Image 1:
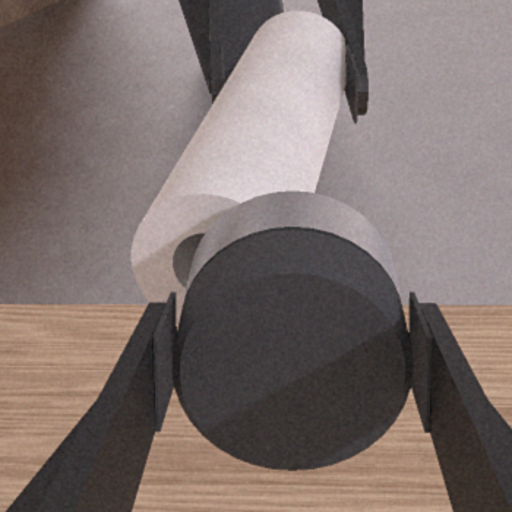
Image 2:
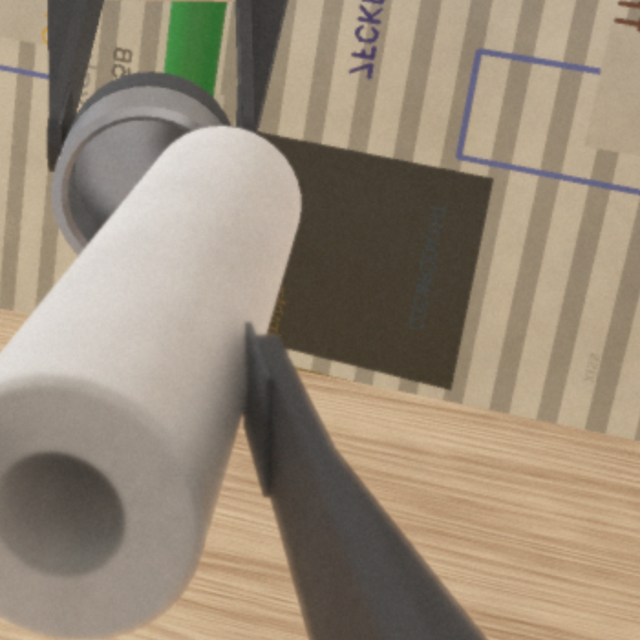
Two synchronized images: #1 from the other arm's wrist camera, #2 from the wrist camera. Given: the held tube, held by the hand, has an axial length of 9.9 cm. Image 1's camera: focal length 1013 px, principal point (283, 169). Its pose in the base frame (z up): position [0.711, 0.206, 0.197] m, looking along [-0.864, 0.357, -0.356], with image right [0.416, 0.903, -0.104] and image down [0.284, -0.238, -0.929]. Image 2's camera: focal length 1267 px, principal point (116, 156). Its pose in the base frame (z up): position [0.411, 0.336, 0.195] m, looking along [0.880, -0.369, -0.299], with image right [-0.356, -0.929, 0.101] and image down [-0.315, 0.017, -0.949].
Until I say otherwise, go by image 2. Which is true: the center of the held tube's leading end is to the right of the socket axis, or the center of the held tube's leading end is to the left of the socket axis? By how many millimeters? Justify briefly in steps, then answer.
Tip at (222, 202), socket at (144, 196)
Gap along the axis ≈ 4.6 mm
Pushed straight in, it lands at (222, 192)
Its miss has a component of 77.7 px to the right
Scale that way ≈ 6.21 px/mm
Offset = 77.7 / 6.21 = 12.5 mm
=> 12.5 mm right
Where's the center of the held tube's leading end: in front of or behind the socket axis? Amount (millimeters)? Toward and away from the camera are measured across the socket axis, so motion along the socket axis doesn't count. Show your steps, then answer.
Image 2: tip at (222, 202), socket at (144, 196)
Image 1: tip at (209, 266), socket at (292, 286)
Let g be the gap along the axis, d the offset away from image 2's camera, and s the offset to the right in image 2
s ≈ 12.5 mm
In image 2 it looks -1.1 mm out along the axis: 0.34 g + 0.94 d - 0.09 s = -1.1
In image 1 it looks 3.0 mm out along the axis: 0.45 g - 0.89 d - 0.05 s = 3.0
Solving: g = 4.7 mm, d = -1.7 mm
=> 1.7 mm in front
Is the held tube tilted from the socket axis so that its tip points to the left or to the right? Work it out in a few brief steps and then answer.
Tip at (222, 202)
50 mm back along its center line: (165, 311)
If it were straight, that would be at (225, 342)
The difference has a component of 61.8 px to the left
At about 8.37 px/mm, that's 61.8 / 8.37 = 7.4 mm
Its tail end leans asin(7.4 / 50) = 9° that way, so its tip points to the right
=> right
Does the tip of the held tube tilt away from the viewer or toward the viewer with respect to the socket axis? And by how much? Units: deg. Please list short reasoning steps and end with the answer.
Tip at (222, 202)
50 mm back along its center line: (165, 311)
If it were straight, that would be at (225, 342)
The difference has a component of 24.5 px toward the viewer
At about 7.61 px/mm, that's 24.5 / 7.61 = 3.2 mm
Its tail end leans asin(3.2 / 50) = 4° that way, so its tip points away from the viewer
=> 4° away
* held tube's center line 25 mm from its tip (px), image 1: (240, 194)
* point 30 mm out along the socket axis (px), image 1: (292, 208)
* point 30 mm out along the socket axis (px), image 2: (133, 268)
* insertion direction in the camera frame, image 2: [0.07, -0.30, 0.95]
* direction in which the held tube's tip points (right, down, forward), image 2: [0.22, -0.23, 0.95]
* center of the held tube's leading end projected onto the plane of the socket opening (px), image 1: (206, 280)
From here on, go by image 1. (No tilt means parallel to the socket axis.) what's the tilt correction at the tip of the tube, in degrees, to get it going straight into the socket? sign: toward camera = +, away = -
+5°
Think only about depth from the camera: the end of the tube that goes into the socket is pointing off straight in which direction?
Away from the camera
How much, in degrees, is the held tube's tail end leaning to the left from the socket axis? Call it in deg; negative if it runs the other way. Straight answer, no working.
-8
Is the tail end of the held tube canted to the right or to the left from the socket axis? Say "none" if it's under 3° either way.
right
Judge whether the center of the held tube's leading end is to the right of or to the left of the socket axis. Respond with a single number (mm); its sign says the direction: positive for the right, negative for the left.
-12.6
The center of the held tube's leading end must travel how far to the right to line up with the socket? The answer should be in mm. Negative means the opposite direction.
+12.6
